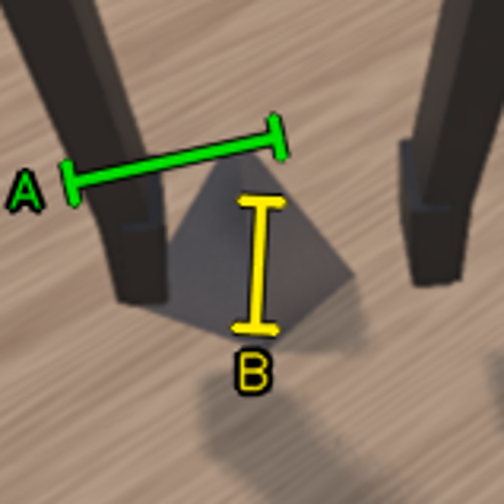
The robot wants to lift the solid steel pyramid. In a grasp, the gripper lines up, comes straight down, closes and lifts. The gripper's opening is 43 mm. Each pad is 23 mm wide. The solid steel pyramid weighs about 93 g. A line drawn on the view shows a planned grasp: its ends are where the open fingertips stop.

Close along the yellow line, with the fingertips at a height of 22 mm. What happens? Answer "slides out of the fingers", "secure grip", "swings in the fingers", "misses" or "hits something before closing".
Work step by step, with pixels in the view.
Open fingertips: (261, 201) and (255, 328)
Way in: a finger hits the solid steel pyramid at (238, 157).
Answer: hits something before closing
